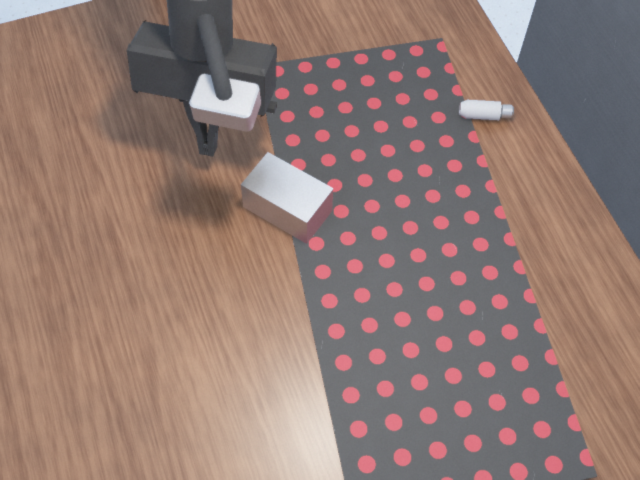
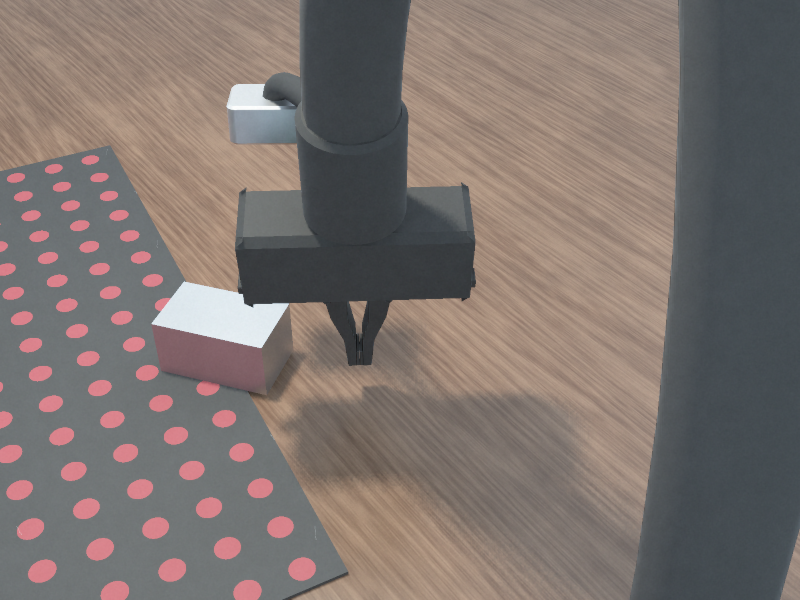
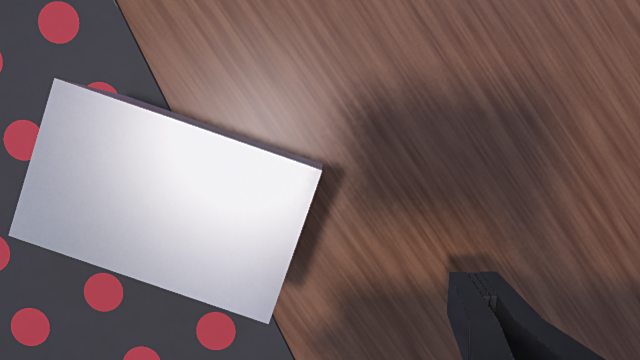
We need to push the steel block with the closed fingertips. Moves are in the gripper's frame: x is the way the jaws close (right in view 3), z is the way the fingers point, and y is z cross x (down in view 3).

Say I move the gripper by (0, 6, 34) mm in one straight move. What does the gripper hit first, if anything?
The table

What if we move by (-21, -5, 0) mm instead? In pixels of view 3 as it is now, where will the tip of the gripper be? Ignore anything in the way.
(402, 277)

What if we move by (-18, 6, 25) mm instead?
(396, 273)

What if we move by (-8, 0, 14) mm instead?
(434, 271)
